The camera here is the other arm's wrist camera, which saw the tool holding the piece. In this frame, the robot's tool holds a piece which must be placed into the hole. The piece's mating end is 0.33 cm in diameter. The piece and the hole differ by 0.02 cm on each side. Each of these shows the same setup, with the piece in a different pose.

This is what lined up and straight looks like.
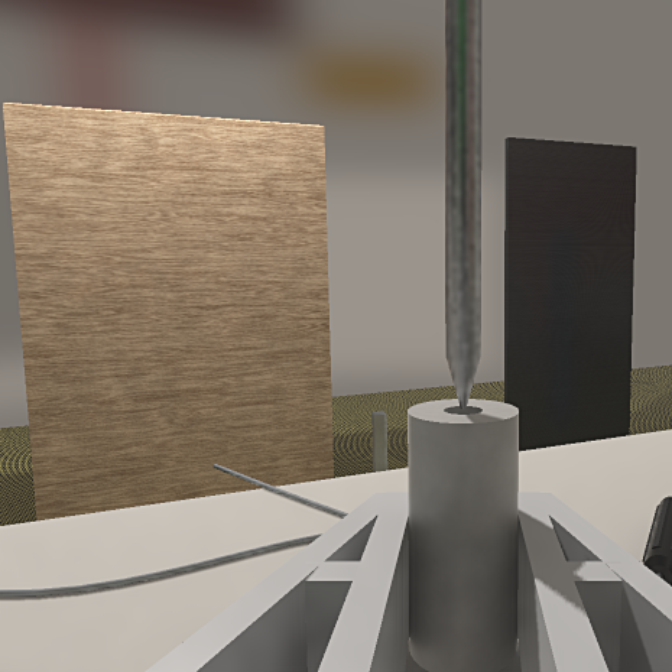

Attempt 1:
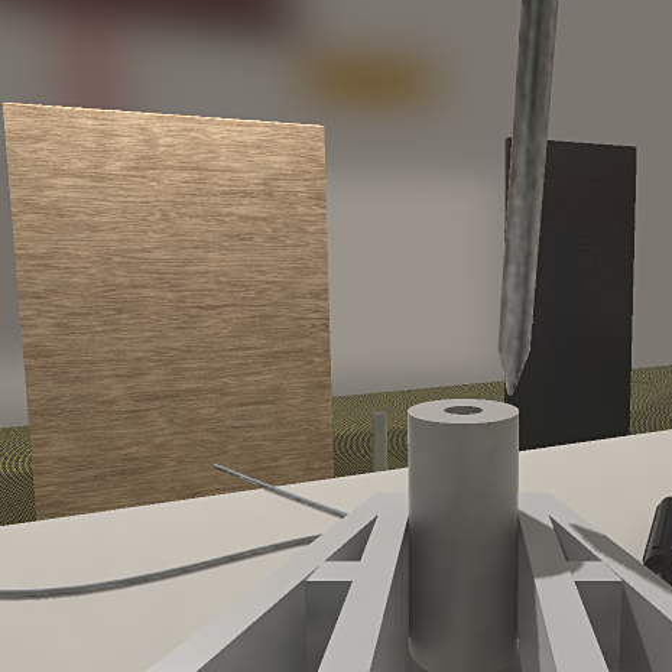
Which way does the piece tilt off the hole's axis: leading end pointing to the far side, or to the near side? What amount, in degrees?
Far side, 9.7 deg
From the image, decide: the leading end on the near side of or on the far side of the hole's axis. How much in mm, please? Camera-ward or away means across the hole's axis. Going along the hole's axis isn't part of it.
Far side, 6.8 mm
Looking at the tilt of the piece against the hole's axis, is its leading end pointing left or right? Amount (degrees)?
Left, 3.4 deg
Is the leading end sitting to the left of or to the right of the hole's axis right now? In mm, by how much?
Right, 4.7 mm
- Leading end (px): (510, 394)
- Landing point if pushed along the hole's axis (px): (510, 396)
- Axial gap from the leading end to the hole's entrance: 0.2 mm
